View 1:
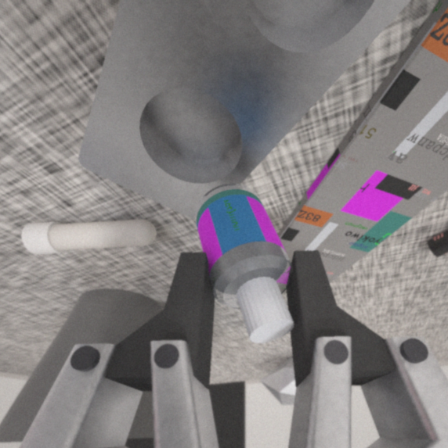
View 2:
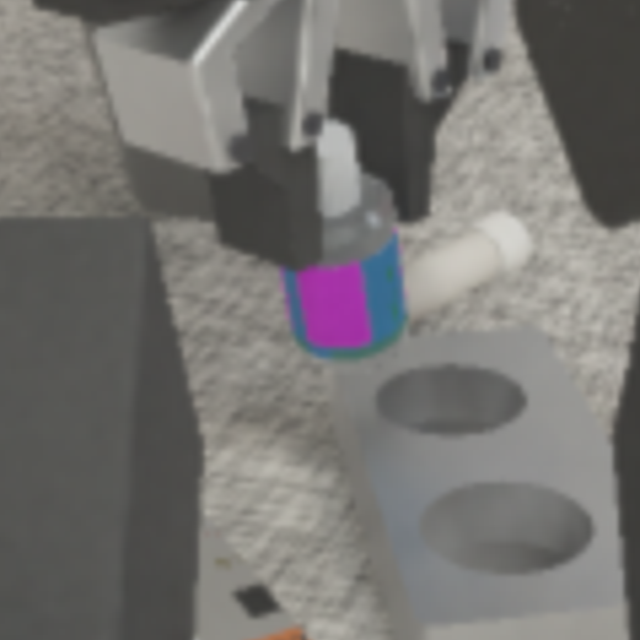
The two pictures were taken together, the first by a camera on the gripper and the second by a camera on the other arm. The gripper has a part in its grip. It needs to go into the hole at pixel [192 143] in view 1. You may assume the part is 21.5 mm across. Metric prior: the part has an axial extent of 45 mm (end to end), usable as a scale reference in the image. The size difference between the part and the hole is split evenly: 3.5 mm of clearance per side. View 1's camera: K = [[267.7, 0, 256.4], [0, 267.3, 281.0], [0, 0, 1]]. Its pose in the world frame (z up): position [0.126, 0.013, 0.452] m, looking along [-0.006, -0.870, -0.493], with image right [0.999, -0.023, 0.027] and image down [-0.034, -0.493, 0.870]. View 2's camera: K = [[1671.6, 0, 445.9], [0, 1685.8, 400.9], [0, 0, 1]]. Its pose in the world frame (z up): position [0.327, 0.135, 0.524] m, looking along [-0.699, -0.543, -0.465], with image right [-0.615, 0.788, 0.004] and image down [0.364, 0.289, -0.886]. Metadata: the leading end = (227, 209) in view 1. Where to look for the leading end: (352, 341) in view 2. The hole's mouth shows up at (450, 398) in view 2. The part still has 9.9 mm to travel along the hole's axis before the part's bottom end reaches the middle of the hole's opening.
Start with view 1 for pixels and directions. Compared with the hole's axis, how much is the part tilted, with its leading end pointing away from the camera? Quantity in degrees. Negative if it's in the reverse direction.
9
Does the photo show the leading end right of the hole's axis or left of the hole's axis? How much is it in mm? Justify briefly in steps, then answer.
Leading end at (227, 209), hole at (192, 143)
Gap along the axis ≈ 9.9 mm
Pushed straight in, it lands at (228, 188)
Its miss has a component of 39.2 px right
Scale that way ≈ 3.26 px/mm
Offset = 39.2 / 3.26 = 12.0 mm
Answer: right, 12.0 mm
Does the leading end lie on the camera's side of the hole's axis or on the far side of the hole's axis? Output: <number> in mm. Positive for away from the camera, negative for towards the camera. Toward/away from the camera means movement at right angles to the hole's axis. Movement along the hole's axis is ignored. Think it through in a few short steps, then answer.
View 1: leading end at (227, 209), hole at (192, 143)
View 2: leading end at (352, 341), hole at (450, 398)
Let g be the gap along the axis, d the offset away from view 1's camera, and s the offset to the right in view 1
s ≈ 12.0 mm
In view 1 it looks 16.1 mm out along the axis: 0.57 g + 0.82 d - 0.1 s = 16.1
In view 2 it looks 10.5 mm out along the axis: 0.89 g + 0.36 d - 0.29 s = 10.5
Solving: g = 10.0 mm, d = 14.2 mm
Answer: 14.2
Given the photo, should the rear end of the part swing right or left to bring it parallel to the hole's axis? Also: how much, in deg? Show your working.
Leading end at (227, 209)
30 mm back along its center line: (253, 281)
If it were straight, that would be at (224, 292)
The difference has a component of 26.6 px right
At about 3.76 px/mm, that's 26.6 / 3.76 = 7.1 mm
Its rear end leans asin(7.1 / 30) = 14° that way, so its leading end points left
Answer: left, 14 degrees
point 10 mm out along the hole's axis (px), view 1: (189, 166)
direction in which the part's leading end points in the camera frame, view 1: [-0.29, -0.78, 0.56]
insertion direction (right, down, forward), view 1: [-0.03, -0.87, 0.49]
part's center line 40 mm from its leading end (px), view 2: (324, 163)
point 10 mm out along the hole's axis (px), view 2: (450, 350)
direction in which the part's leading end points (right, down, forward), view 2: [0.08, 0.72, 0.69]
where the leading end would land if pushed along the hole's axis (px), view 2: (353, 389)
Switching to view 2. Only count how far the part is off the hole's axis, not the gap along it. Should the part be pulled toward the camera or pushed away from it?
pulled
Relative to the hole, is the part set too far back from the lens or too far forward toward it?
Too far back from the lens, 4.2 mm.
